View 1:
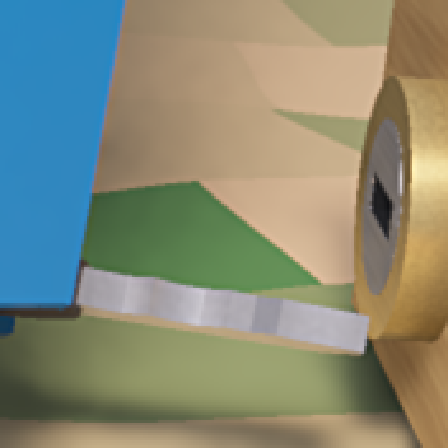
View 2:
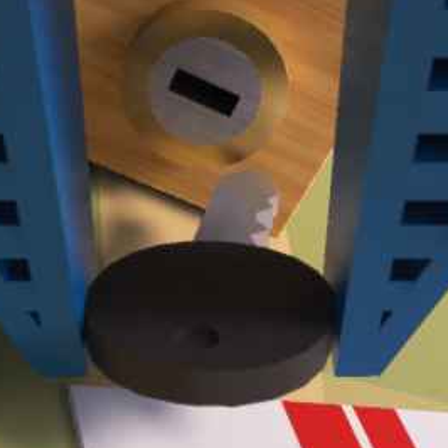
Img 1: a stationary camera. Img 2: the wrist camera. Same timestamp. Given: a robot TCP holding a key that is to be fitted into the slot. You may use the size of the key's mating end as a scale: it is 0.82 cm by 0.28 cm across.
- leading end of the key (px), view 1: (365, 335)
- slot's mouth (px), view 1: (381, 206)
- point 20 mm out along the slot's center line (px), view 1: (133, 191)
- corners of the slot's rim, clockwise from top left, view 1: (375, 171), (394, 204), (388, 243), (369, 208)
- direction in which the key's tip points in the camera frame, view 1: [0.97, 0.19, 0.14]
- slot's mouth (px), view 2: (204, 93)
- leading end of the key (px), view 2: (255, 180)
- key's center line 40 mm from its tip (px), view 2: (197, 352)
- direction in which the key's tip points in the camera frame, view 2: [0.17, -0.47, 0.86]
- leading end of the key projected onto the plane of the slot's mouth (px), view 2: (255, 171)
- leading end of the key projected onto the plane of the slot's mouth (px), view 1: (393, 337)
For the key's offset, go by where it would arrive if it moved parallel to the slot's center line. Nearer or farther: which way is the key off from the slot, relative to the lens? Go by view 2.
Farther
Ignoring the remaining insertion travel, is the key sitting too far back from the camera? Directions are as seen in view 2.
Yes.
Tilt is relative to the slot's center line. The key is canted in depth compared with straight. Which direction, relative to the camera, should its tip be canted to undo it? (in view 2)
Toward the camera
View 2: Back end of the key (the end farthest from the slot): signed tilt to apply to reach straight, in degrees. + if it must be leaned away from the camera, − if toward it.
7°
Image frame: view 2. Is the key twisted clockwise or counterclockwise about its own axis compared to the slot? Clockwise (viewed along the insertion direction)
counterclockwise
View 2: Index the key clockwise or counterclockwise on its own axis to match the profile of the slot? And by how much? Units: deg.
clockwise, 25°
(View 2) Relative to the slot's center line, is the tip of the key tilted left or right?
right
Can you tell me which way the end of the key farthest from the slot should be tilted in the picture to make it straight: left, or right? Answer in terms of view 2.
Right
